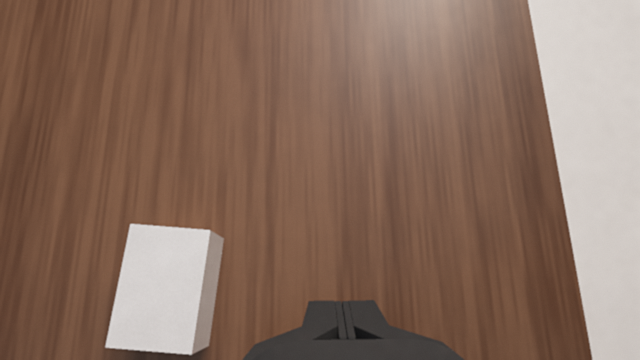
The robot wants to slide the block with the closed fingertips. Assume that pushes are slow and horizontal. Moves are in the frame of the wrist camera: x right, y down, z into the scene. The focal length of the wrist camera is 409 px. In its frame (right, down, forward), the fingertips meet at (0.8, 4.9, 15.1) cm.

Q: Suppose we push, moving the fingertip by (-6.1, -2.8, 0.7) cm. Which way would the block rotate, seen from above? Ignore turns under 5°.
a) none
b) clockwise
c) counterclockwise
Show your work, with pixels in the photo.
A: The push goes from (341, 312) to (183, 233).
In the photo, it goes mostly left.
The center of mass is at (171, 287).
The push's line passes above the center of mass.
Pushing left, above the center of mass, turns it counterclockwise.
Answer: c

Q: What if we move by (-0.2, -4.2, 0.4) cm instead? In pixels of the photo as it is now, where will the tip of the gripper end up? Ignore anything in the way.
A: (334, 198)

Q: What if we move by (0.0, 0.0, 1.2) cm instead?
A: (340, 302)

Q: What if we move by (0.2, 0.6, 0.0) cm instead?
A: (347, 328)
